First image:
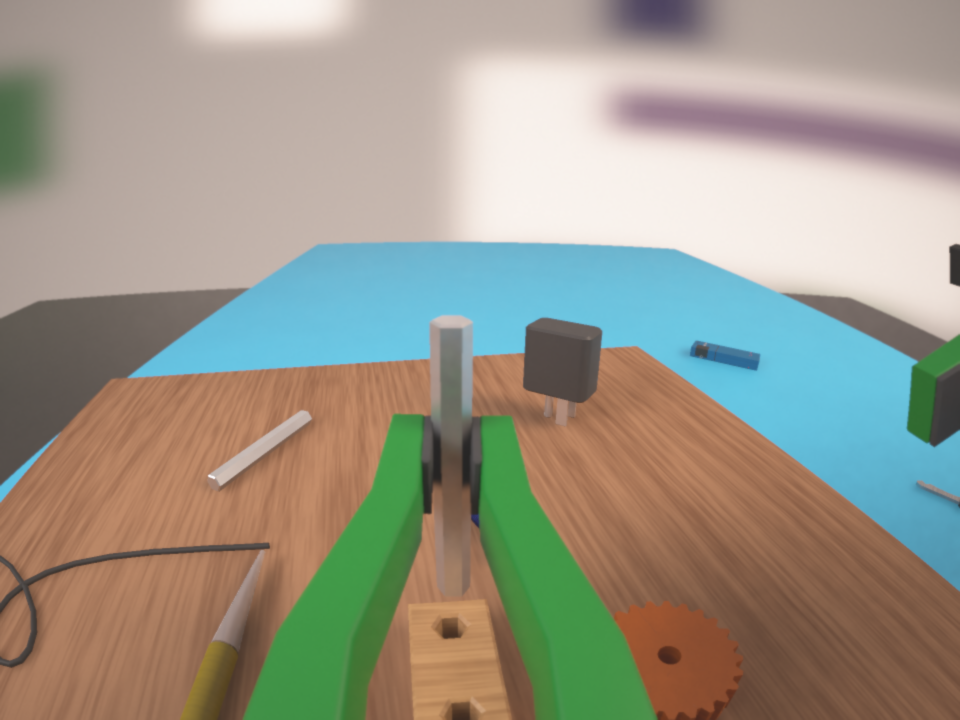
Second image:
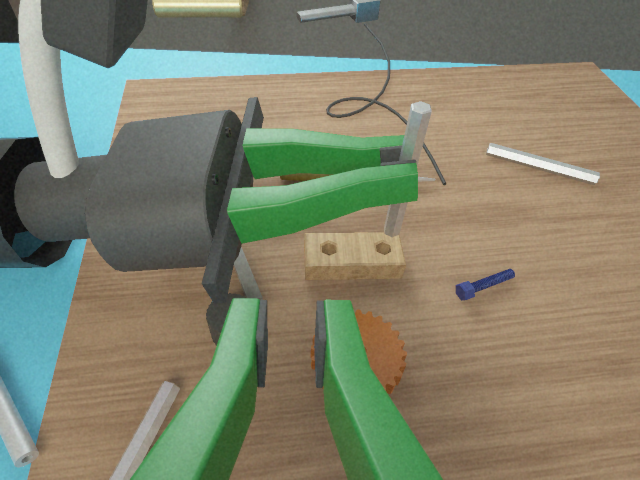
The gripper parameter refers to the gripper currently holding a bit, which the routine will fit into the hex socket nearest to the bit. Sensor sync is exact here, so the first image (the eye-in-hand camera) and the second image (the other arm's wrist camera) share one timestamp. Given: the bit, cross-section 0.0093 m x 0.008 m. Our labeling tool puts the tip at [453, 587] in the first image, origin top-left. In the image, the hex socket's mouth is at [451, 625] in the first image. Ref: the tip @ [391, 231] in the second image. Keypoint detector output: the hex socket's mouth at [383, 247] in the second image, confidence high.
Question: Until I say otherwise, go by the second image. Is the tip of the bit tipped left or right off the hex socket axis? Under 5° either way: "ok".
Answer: ok
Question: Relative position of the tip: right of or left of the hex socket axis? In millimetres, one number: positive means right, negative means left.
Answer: 2
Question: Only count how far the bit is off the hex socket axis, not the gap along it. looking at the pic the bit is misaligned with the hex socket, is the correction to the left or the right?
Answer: to the left
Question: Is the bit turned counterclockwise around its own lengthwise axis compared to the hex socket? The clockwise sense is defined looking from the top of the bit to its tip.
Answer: No
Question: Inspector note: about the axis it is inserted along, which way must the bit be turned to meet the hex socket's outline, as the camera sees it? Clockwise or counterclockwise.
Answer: counterclockwise
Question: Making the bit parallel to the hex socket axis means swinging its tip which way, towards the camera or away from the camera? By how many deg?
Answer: 0°
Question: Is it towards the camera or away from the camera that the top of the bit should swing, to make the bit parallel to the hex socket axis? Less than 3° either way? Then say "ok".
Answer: ok
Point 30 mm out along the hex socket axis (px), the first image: [449, 551]
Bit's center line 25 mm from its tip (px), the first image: [452, 518]
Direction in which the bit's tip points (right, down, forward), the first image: [-0.02, 0.94, 0.35]
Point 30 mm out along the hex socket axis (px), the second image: [392, 210]
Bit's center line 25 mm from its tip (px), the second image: [399, 198]
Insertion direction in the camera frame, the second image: [-0.03, 0.64, 0.77]
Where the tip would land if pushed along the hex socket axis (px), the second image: [387, 248]
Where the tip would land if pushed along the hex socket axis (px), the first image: [454, 620]
